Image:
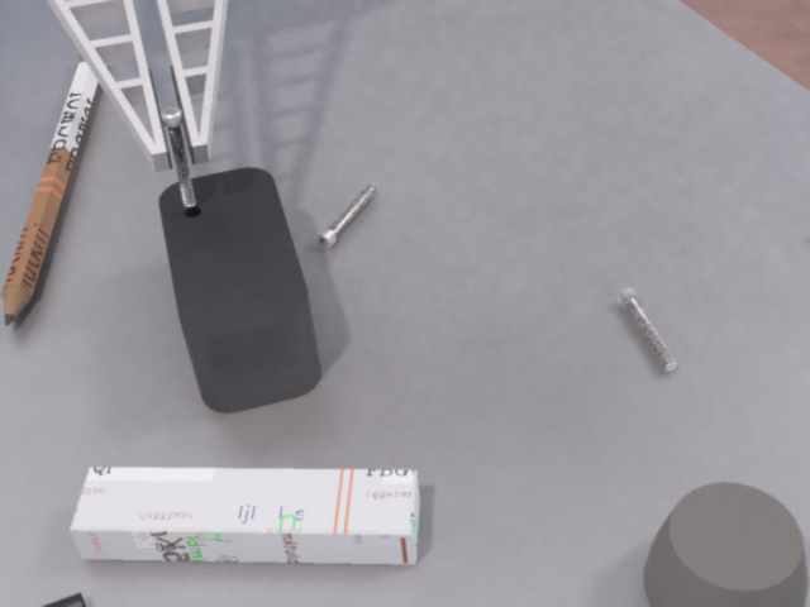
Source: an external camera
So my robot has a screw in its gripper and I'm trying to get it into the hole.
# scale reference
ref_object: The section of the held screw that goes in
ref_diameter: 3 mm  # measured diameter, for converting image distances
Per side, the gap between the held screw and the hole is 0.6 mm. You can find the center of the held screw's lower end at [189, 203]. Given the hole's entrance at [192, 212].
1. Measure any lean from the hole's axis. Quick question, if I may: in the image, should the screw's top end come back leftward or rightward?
It should come back 2° leftward.
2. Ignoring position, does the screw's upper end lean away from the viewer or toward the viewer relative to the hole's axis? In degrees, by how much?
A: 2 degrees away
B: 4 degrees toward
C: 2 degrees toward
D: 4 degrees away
D
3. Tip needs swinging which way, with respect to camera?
Away from the camera.
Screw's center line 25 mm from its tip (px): [171, 112]
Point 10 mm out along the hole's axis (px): [184, 179]
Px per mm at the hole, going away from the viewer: 2.6
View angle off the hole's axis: 52 degrees
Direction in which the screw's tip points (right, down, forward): [0.05, 0.77, 0.64]
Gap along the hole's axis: 2 mm
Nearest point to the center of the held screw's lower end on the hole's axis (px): [190, 204]
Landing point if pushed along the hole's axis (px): [191, 211]
